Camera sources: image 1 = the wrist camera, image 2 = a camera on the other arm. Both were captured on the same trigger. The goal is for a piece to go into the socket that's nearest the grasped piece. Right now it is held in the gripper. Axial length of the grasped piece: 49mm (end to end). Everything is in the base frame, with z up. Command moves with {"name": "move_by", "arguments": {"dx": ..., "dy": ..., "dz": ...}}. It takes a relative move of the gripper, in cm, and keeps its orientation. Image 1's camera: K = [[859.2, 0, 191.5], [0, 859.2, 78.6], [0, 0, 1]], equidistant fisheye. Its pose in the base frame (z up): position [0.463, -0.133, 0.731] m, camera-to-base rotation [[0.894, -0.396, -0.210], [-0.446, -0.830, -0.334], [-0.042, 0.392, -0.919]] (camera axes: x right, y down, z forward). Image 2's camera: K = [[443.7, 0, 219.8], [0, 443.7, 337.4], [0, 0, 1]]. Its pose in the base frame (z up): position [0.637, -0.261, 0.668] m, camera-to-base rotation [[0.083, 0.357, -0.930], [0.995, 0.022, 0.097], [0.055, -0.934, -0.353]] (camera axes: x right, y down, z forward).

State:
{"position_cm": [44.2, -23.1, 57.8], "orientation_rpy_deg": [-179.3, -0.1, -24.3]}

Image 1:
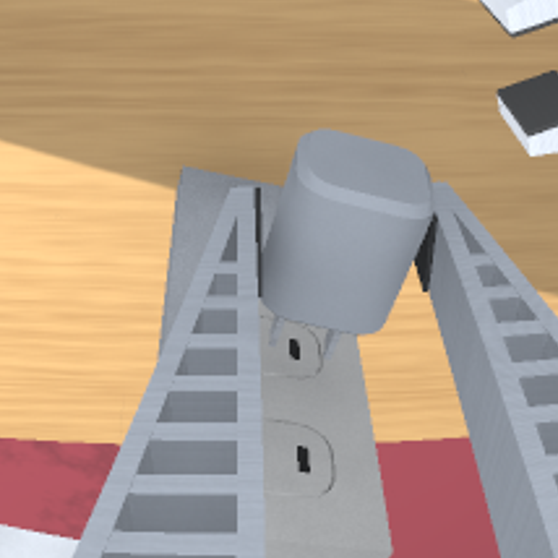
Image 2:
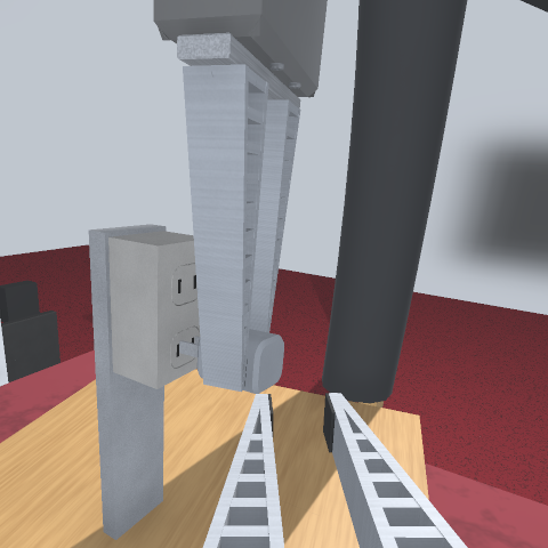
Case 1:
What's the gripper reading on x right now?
44.2
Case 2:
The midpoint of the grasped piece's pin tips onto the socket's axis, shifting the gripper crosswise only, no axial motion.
{"name": "move_by", "arguments": {"dx": -0.4, "dy": 0.4, "dz": -0.5}}
